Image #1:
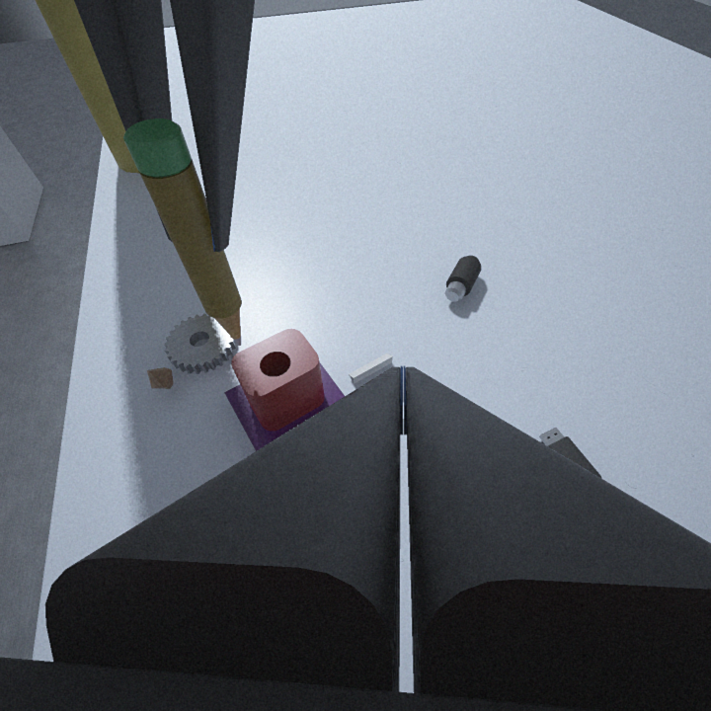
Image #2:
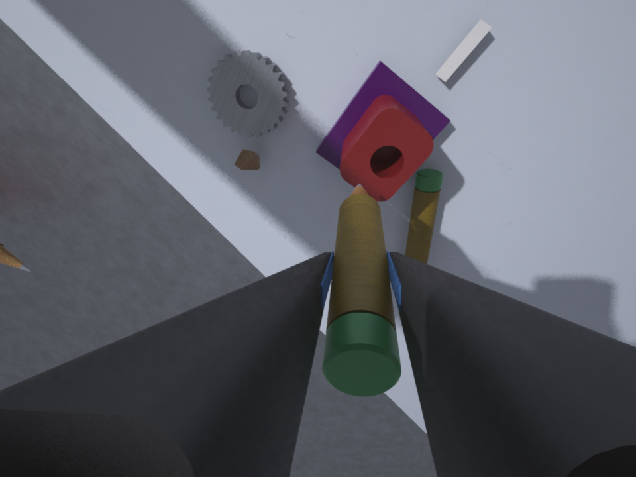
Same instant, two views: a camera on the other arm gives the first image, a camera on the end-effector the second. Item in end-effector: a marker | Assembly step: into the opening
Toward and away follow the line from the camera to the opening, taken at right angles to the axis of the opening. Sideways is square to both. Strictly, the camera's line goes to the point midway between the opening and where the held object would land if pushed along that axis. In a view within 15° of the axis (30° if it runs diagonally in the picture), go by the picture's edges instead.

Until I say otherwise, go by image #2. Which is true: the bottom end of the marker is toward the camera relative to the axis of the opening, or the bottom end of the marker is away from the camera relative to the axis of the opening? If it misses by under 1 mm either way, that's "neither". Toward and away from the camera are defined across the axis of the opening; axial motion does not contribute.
away

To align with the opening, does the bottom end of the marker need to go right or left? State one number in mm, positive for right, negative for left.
16.7

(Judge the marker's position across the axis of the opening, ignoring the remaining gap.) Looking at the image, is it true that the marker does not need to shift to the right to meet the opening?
No

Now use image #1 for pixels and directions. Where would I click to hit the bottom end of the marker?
[239, 344]

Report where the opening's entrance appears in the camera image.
[275, 363]

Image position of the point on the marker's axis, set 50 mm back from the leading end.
[213, 281]

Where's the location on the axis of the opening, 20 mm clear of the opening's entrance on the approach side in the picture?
[269, 344]

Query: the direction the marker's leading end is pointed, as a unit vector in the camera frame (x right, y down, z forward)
[0.01, 0.59, 0.81]

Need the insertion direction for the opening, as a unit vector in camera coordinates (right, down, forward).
[0.01, 0.59, 0.81]

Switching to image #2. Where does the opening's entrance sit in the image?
[387, 162]

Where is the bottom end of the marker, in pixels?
[359, 185]

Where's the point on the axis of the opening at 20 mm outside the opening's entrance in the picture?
[389, 174]

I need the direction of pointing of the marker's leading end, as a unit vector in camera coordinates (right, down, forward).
[0.09, -0.51, 0.85]

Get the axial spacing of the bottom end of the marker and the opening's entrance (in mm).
20.5 mm

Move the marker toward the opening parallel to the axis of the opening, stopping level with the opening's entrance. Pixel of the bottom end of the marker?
[359, 172]

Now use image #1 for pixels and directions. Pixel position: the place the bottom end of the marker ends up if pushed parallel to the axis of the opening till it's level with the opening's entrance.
[248, 364]
